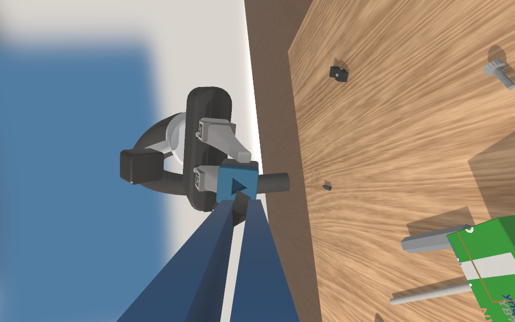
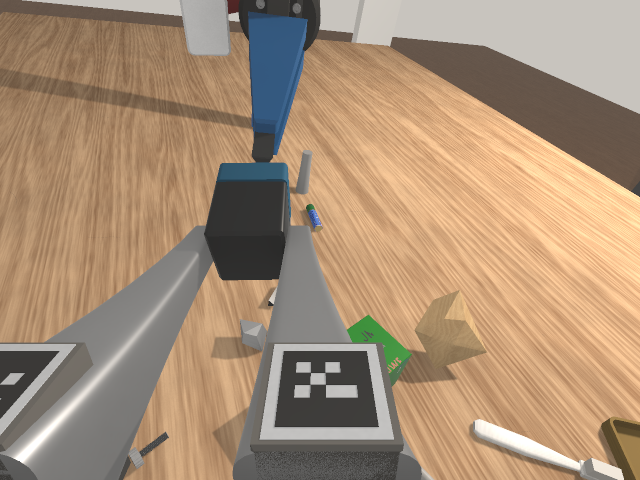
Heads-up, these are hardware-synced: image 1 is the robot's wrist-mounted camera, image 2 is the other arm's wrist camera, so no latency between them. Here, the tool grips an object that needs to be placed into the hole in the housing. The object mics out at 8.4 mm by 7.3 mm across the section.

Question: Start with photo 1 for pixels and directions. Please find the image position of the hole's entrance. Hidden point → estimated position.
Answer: [237, 186]
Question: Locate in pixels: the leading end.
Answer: [241, 197]
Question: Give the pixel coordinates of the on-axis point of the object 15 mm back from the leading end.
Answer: [240, 207]
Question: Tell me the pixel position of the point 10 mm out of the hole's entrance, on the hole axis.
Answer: [235, 191]
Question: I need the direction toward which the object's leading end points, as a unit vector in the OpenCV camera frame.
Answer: [0.00, -0.18, 0.98]
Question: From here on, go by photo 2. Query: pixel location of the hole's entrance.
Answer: [257, 189]
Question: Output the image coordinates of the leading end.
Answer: [262, 162]
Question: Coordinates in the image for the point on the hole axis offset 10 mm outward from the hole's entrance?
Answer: [260, 170]
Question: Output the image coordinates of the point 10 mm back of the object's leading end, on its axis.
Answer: [263, 147]
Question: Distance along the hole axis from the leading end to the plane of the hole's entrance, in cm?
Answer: 1.97 cm
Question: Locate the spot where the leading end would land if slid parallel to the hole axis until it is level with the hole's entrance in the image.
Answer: [257, 197]
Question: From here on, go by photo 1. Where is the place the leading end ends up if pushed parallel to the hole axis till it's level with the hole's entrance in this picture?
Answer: [243, 186]
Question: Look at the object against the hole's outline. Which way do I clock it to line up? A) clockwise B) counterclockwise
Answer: A
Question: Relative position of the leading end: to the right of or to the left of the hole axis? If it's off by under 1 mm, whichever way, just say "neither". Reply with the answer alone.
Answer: right
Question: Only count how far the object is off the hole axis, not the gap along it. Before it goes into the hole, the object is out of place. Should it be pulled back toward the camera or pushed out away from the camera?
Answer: Pushed out
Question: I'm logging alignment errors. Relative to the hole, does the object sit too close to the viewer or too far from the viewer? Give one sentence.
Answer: It sits too close to the viewer.
